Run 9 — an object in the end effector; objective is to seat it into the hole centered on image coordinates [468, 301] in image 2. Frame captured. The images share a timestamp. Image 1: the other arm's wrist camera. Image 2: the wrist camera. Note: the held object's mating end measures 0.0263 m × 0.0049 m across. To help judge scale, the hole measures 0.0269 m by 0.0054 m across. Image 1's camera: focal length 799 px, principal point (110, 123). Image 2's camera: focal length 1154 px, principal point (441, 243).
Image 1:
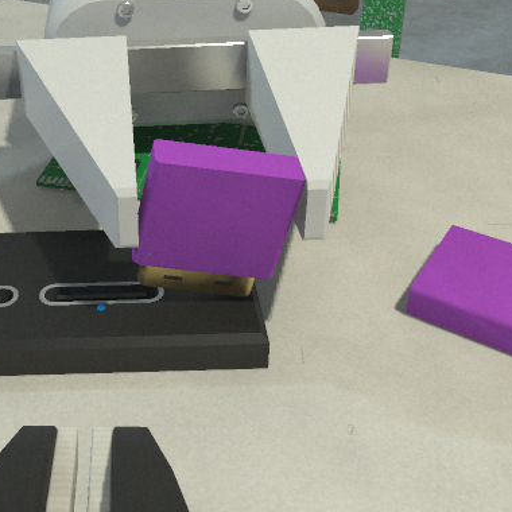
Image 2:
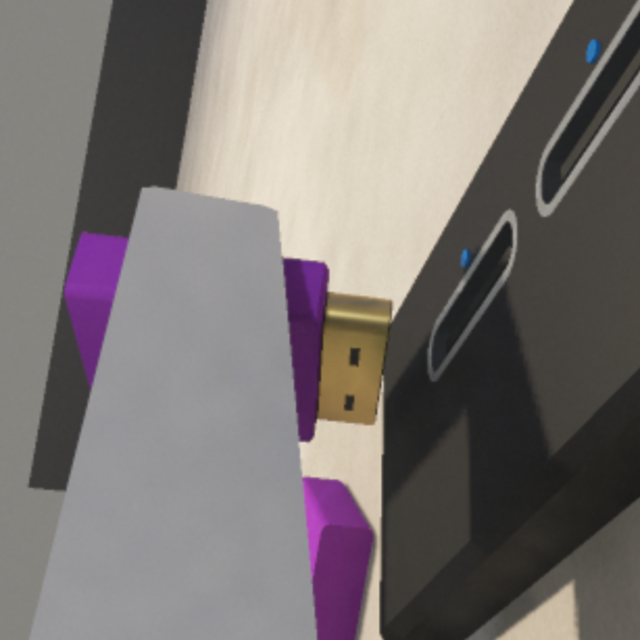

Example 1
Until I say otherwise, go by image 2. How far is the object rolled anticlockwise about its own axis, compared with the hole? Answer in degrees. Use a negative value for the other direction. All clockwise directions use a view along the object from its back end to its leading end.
1
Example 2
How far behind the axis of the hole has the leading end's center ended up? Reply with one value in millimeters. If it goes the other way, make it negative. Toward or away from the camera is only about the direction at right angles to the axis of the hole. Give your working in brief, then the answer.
Image 2: leading end at (383, 366), hole at (468, 301)
Image 1: leading end at (193, 284), hole at (101, 293)
Let g be the gap along the axis, d the offset away from image 2's camera, and s the offset downward in image 2
s ≈ 8.7 mm
In image 2 it looks 9.1 mm out along the axis: 0.96 g + 0.29 d - 0.01 s = 9.1
In image 1 it looks 21.2 mm across the axis (right is positive): 0.83 d + 0.55 s = 21.2
Solving: g = 3.6 mm, d = 19.8 mm
So: 19.8
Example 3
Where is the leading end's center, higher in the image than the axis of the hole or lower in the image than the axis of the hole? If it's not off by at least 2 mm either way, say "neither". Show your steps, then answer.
Leading end at (383, 366), hole at (468, 301)
Gap along the axis ≈ 3.6 mm
Pushed straight in, it lands at (411, 370)
Its miss has a component of 76.1 px toward the bottom of the picture
Scale that way ≈ 8.7 px/mm
Offset = 76.1 / 8.7 = 8.7 mm
So: lower
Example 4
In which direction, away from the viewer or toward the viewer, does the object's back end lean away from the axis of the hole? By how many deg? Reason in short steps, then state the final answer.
If it were straight, the object would be seen about 77° from end-on
It's seen about 89° from end-on
Its back end leans 89 - 77 = 12° away from the viewer, so its leading end points toward the viewer
So: 12° away
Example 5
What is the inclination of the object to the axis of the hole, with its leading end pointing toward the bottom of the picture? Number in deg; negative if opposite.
-1
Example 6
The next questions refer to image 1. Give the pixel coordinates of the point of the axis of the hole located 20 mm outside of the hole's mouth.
(97, 222)
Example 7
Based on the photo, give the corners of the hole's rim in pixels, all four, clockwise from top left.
(45, 287), (157, 283), (158, 299), (44, 302)
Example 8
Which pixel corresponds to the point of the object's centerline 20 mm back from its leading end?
(213, 217)
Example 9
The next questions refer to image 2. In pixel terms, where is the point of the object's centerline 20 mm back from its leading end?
(220, 347)
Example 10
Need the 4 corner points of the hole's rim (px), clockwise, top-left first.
(511, 212), (514, 257), (431, 379), (431, 337)
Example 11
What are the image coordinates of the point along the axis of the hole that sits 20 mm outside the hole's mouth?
(285, 272)
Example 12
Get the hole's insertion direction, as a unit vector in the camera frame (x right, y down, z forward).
[0.95, 0.16, 0.26]
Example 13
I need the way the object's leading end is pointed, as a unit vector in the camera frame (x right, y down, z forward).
[0.99, 0.12, 0.06]
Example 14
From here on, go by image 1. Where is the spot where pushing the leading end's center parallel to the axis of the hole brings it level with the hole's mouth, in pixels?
(193, 297)
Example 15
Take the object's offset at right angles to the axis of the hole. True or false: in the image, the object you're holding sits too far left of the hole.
False
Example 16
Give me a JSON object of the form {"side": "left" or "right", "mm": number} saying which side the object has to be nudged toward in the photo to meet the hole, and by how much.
{"side": "left", "mm": 21.4}
